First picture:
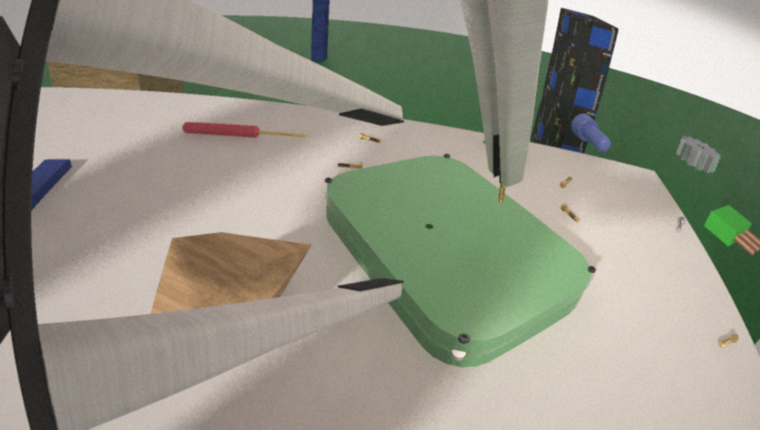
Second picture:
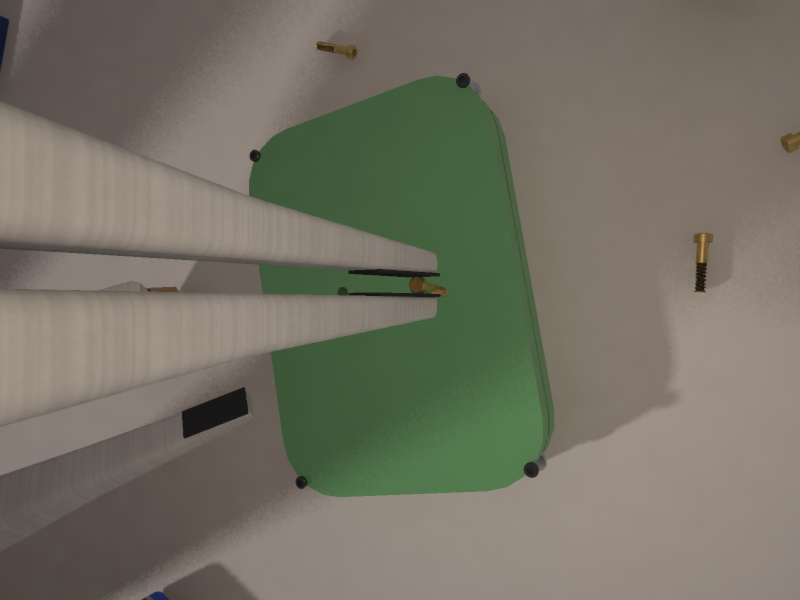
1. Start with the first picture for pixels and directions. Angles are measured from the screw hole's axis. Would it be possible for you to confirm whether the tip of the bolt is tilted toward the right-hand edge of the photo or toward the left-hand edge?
It is tilted toward the right-hand edge.
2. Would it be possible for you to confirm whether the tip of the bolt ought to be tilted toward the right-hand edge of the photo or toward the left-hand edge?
It ought to be tilted toward the left-hand edge.
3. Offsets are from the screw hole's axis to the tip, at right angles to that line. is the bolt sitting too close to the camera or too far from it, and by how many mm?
too far from the camera, 23 mm
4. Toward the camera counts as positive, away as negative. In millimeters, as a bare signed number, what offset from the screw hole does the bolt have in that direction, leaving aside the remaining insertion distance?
-23
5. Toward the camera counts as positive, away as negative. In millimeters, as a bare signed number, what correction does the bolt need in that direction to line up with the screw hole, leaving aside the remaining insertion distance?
23
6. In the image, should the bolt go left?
Yes
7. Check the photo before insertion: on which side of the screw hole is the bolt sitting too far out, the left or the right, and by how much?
The right, 30 mm
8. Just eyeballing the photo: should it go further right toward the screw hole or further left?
It should go further left.
